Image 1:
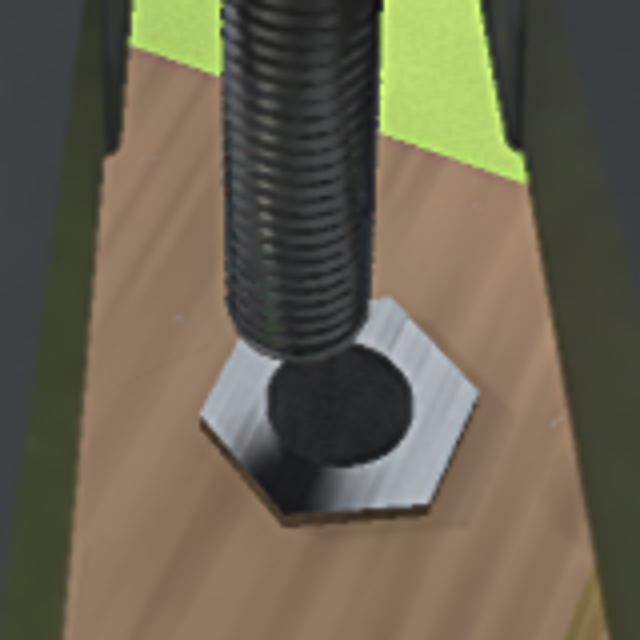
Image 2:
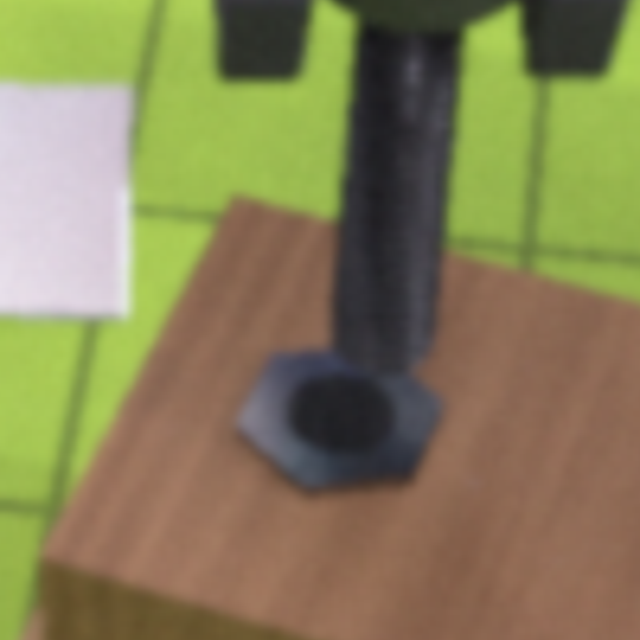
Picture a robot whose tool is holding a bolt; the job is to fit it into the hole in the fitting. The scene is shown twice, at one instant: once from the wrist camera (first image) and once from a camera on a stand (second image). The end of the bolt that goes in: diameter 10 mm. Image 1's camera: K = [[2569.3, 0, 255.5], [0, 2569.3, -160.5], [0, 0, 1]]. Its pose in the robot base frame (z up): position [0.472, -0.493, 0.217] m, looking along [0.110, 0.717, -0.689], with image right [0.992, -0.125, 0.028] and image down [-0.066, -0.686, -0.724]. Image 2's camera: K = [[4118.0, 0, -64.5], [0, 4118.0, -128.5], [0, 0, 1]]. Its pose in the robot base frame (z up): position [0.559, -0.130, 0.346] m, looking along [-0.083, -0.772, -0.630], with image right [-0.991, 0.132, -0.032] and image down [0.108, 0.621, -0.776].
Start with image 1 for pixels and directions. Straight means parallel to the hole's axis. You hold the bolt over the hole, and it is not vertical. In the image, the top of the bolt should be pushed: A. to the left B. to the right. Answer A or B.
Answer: B
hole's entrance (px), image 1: [339, 402]
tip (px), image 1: [298, 305]
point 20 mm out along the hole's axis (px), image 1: [355, 226]
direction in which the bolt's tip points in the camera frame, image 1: [0.00, 0.71, 0.70]
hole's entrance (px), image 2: [340, 413]
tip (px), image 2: [381, 339]
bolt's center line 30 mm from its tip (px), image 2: [404, 92]
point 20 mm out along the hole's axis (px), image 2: [347, 259]
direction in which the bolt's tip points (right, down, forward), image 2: [0.00, 0.79, 0.61]
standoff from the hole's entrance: 10 mm
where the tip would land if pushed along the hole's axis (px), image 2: [377, 417]
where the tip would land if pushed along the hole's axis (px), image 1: [292, 393]

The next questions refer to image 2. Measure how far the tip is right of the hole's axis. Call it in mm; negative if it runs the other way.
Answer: 3

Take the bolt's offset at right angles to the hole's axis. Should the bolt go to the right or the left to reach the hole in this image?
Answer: The left
